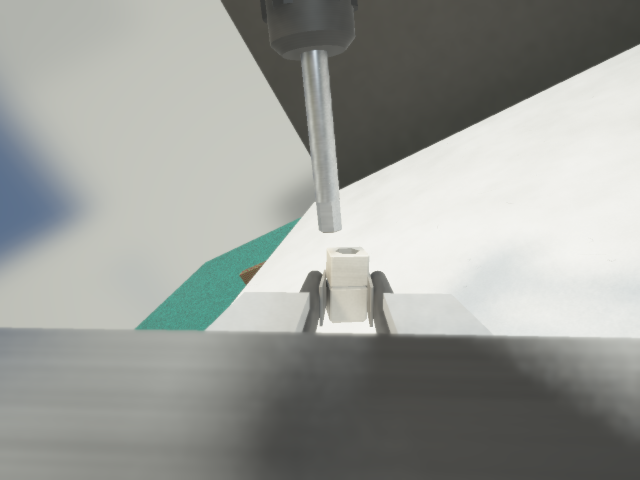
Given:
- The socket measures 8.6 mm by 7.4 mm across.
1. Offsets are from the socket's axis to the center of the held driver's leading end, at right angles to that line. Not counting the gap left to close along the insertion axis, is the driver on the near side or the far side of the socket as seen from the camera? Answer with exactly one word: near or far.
near

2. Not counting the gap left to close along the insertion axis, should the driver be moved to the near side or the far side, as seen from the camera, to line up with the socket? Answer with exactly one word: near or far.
far
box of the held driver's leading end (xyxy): [320, 228, 340, 233]
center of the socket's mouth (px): (347, 251)

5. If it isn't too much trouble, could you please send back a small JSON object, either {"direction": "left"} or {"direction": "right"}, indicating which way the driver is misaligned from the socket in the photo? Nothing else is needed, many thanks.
{"direction": "left"}

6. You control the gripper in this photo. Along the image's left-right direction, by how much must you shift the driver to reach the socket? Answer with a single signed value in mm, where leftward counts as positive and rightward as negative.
-5.7 mm
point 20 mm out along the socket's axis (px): (348, 191)

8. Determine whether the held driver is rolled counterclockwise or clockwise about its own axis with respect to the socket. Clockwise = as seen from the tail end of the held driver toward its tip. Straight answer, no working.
clockwise
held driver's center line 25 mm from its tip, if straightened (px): (331, 152)
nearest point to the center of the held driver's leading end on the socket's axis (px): (347, 229)

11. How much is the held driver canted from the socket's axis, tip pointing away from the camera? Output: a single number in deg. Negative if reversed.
1
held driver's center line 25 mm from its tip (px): (323, 152)
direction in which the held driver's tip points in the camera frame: [0.10, 0.96, 0.27]
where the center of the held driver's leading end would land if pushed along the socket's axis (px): (330, 252)
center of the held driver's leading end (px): (330, 230)
